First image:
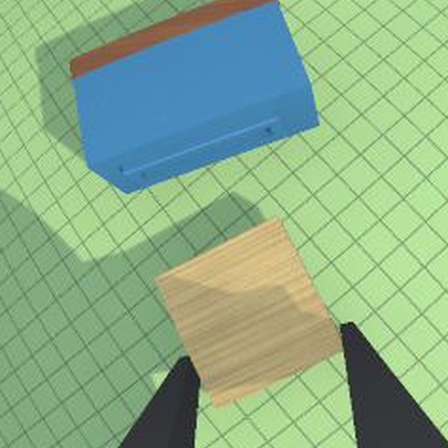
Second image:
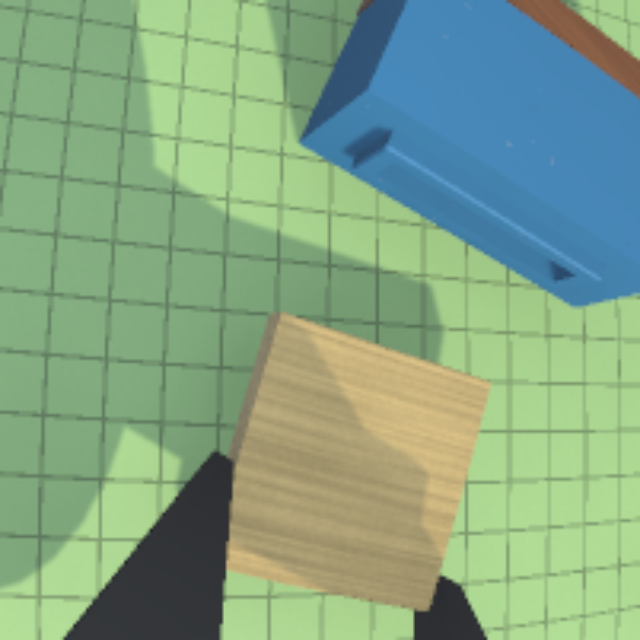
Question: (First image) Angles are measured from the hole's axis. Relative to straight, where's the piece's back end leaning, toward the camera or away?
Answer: It's leaning away from the camera.
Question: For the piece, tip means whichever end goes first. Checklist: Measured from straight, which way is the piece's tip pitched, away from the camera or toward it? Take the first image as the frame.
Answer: The tip is pitched 4° toward the camera.
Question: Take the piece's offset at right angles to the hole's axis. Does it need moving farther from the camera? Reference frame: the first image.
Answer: No.
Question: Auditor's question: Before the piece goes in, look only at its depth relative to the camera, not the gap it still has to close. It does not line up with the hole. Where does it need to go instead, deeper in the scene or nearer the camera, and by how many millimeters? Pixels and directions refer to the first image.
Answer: Nearer the camera, 6.5 mm
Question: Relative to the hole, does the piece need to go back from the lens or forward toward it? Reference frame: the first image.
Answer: Forward toward the lens, 6.5 mm.
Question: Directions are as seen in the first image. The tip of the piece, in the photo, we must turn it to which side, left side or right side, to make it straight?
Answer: right
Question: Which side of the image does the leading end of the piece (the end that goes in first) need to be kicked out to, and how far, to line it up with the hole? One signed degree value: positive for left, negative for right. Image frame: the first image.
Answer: -9°
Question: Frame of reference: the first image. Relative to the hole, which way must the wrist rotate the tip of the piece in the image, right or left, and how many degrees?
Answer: Right, 9 degrees
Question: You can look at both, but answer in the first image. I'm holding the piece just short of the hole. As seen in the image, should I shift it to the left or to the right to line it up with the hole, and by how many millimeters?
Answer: To the right, 3.7 mm
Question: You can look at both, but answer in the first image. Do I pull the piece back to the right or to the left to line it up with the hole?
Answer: right
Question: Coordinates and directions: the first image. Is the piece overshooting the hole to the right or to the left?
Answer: left
